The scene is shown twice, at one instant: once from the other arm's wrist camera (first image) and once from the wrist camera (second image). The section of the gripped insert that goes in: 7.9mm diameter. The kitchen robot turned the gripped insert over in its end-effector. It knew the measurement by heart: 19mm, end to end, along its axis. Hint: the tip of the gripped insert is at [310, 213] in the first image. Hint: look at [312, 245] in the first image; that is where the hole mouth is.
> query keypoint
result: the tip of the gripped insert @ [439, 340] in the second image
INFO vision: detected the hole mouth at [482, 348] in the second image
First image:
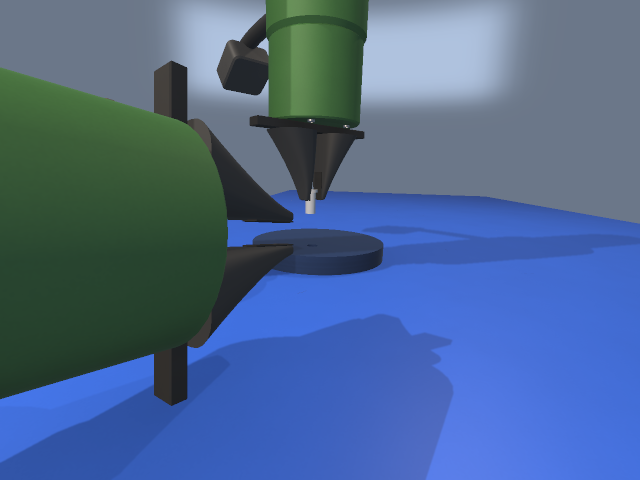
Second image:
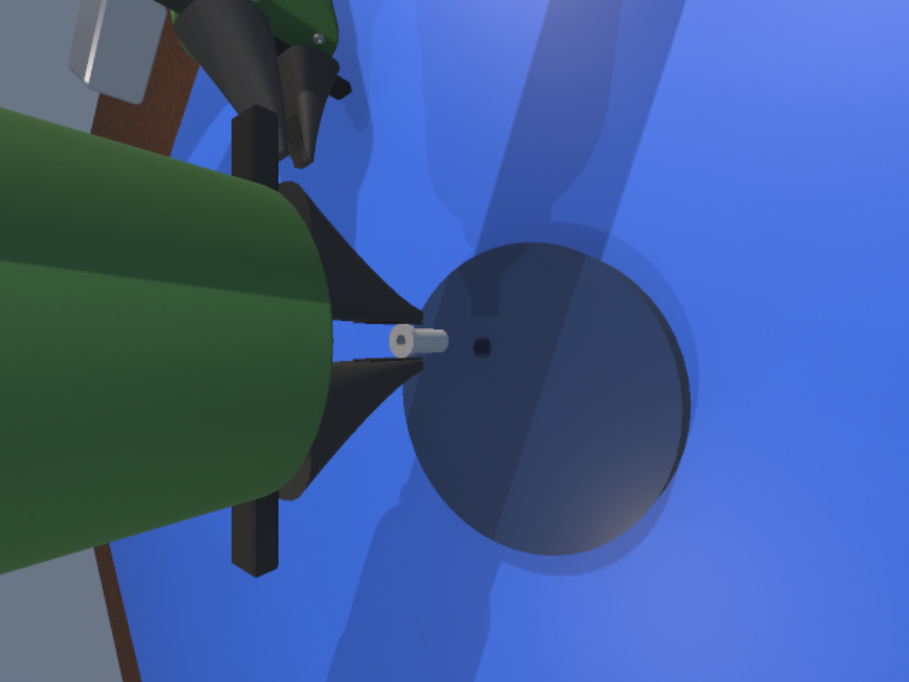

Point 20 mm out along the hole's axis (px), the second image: [450, 348]
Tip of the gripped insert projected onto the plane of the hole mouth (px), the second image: [482, 340]
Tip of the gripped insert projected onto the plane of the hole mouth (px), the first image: [309, 245]

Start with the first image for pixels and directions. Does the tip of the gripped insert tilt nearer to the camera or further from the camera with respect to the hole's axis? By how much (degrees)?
0°

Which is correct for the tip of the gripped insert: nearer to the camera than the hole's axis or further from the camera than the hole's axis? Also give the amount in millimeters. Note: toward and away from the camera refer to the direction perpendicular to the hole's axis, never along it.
Nearer, 1.6 mm
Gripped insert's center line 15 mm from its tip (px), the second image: [409, 340]
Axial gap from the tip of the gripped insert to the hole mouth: 26.6 mm

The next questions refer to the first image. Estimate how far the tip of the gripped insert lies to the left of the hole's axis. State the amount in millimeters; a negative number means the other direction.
2.2
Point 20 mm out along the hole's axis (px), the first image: [312, 221]
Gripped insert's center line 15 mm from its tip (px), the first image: [310, 194]
